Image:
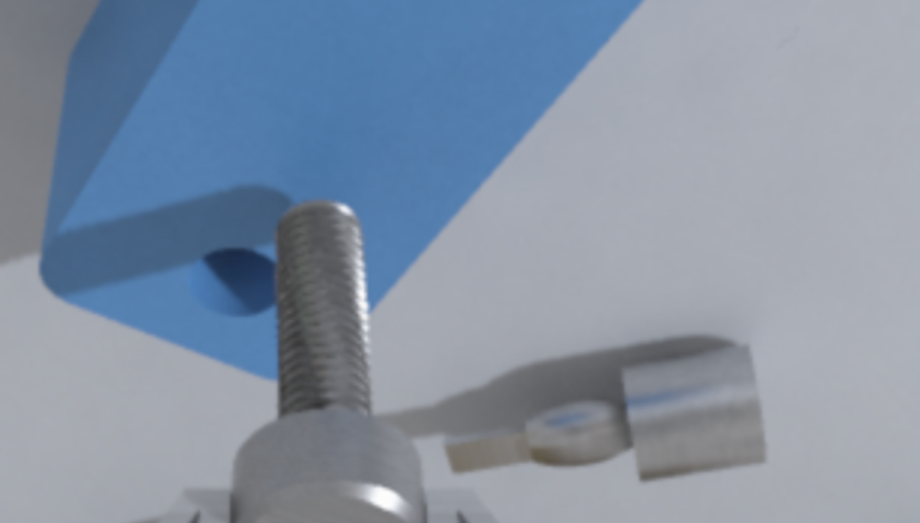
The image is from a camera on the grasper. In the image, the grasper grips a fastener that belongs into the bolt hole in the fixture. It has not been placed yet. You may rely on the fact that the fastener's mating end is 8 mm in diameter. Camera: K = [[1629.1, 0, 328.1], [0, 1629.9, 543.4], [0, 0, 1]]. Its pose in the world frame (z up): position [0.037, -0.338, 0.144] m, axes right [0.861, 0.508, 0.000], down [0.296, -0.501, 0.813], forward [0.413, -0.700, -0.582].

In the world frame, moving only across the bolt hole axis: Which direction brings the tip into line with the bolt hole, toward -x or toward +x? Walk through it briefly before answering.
Move to the right ≈ -7.6 mm, along [0.88, 0.47, 0.00]
Move further from the camera ≈ 11.2 mm, along [0.47, -0.88, 0.00]
x: -7.6 × 0.88 + 11.2 × 0.47 = -1.4 mm
Final answer: -x
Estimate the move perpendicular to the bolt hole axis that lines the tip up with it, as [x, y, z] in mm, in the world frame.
[-1.4, -13.4, 0.0]
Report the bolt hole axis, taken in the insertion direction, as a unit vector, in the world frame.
[0.00, 0.00, -1.00]
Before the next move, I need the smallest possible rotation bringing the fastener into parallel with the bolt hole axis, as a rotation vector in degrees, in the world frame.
[2, 0, 0]
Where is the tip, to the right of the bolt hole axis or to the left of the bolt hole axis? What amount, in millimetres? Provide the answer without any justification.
Right, 7.6 mm
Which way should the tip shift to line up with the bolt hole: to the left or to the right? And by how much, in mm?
Left, 7.6 mm
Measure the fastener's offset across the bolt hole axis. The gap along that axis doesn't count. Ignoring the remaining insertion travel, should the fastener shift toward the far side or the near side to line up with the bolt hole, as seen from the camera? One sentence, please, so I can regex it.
It should shift toward the far side.
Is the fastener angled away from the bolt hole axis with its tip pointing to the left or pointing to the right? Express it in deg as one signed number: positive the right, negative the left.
-1
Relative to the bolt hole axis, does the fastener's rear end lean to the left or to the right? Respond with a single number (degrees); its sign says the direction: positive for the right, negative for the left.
1
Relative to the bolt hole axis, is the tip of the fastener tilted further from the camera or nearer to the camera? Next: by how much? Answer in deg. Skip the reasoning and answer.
Further, 2°
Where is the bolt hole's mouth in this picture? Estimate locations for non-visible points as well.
(237, 283)
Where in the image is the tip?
(318, 230)
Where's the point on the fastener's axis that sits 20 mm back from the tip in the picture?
(324, 392)
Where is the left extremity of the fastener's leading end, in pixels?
(276, 229)
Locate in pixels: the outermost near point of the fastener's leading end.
(320, 197)
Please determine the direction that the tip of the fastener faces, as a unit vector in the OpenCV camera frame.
[-0.03, -0.79, 0.61]
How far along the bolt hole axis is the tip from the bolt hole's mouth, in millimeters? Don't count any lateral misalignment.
4.1 mm
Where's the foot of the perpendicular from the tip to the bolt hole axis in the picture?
(235, 314)
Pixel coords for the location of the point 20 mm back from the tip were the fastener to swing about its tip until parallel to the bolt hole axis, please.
(317, 398)
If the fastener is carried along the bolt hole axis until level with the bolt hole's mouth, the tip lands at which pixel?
(318, 199)
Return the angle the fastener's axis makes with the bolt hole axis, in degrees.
3°
